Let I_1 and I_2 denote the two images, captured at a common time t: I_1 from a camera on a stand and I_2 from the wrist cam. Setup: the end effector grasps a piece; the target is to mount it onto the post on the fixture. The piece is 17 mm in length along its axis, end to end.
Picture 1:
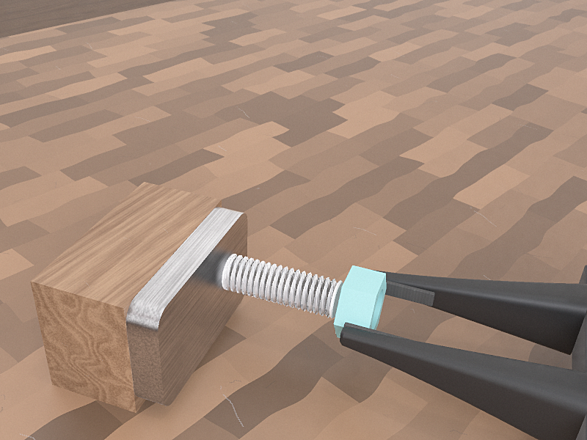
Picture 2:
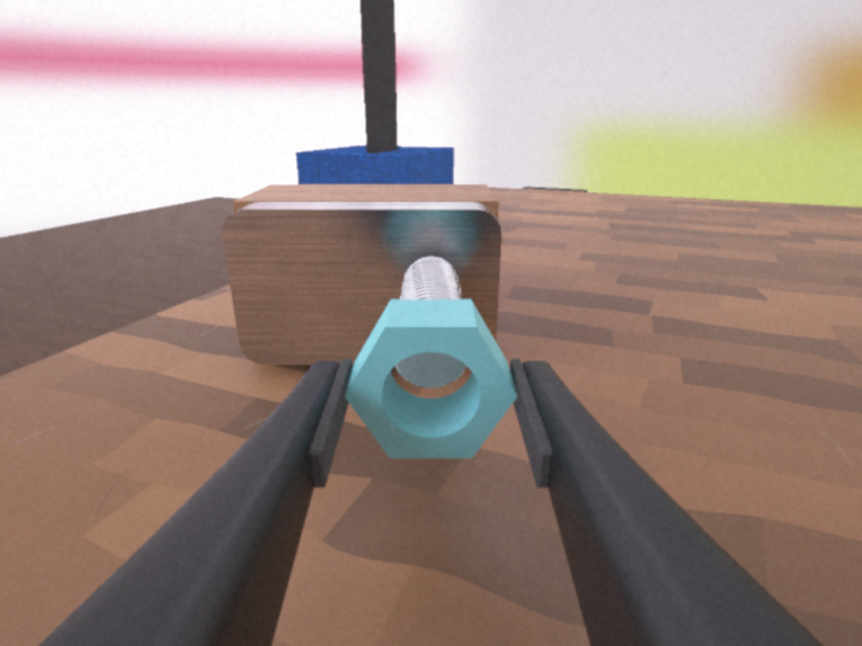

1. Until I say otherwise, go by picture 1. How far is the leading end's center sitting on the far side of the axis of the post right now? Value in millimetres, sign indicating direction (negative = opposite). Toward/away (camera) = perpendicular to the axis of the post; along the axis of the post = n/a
0
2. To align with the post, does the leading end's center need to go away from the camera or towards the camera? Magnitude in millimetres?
0 mm
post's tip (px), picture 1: (338, 299)
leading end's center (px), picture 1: (344, 301)
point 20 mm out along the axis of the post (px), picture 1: (377, 310)
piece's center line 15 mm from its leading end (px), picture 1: (373, 308)
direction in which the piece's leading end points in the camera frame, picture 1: [-0.94, -0.22, 0.27]
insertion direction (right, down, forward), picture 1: [-0.94, -0.22, 0.27]
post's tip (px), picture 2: (431, 355)
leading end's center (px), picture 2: (431, 360)
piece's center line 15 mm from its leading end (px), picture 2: (430, 391)
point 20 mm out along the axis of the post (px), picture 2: (430, 396)
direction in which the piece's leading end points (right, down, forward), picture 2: [0.00, -0.38, 0.93]
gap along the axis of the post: 3 mm
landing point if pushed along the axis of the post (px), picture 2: (431, 355)
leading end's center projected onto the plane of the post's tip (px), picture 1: (338, 299)
